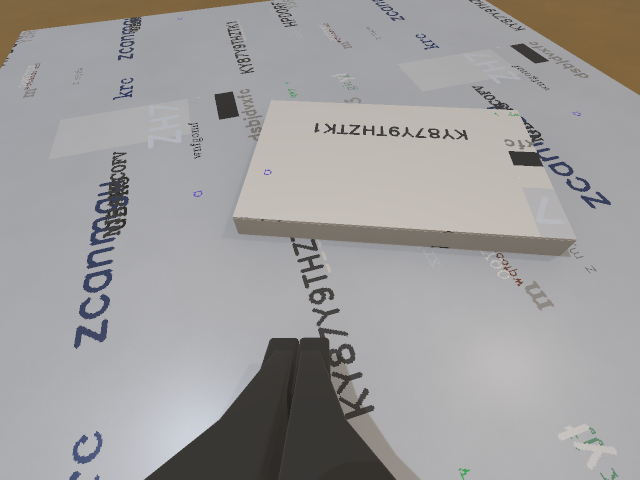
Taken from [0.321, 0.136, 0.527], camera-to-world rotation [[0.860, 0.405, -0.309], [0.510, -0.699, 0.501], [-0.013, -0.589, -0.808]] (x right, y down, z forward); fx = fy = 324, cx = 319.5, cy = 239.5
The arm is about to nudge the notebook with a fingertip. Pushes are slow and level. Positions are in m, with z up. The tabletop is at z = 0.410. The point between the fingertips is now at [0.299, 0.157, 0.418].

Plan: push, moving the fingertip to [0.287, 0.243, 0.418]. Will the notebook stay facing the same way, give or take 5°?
Yes
